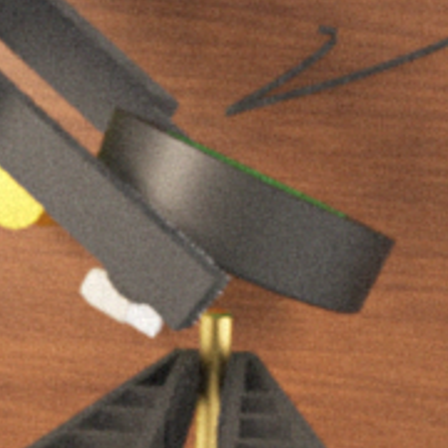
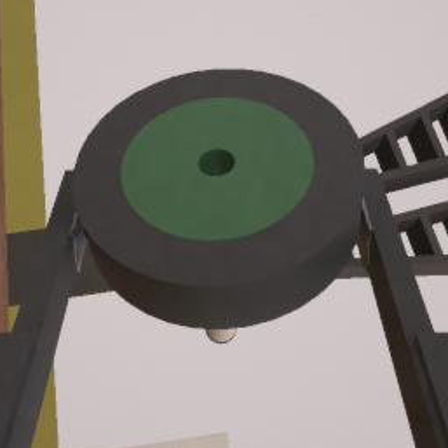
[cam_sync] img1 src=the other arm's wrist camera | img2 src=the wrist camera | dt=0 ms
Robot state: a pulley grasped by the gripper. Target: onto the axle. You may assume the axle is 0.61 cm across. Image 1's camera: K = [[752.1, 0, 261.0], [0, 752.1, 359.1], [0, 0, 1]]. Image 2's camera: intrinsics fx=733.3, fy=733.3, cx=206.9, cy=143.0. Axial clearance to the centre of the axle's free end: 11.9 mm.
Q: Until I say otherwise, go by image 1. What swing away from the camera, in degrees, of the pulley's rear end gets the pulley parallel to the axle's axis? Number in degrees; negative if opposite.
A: 1.9
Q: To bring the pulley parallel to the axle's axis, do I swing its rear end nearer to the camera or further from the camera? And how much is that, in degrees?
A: 1.9° further
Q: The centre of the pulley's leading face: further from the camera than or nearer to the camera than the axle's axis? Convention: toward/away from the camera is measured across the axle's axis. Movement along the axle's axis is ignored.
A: Further
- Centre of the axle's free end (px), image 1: [217, 311]
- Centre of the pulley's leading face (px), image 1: [226, 248]
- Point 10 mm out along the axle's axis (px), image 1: [220, 258]
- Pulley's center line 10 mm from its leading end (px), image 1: [248, 199]
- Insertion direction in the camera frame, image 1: [-0.06, 0.97, 0.25]
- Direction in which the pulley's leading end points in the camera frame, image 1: [-0.42, 0.88, 0.24]
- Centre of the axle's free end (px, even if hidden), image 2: [229, 229]
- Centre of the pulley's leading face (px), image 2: [222, 210]
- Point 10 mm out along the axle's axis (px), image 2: [231, 215]
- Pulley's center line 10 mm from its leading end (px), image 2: [218, 178]
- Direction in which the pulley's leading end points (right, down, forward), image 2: [0.09, 0.70, 0.71]
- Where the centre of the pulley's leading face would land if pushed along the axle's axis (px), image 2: [221, 227]
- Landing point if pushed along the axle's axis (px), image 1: [223, 309]
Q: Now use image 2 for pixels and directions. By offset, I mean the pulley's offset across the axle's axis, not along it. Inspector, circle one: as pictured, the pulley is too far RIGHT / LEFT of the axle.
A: Left
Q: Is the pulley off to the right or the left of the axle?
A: It's off to the left.
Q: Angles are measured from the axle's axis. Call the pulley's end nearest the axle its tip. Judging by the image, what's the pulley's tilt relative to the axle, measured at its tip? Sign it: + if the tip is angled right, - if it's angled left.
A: 6.8°
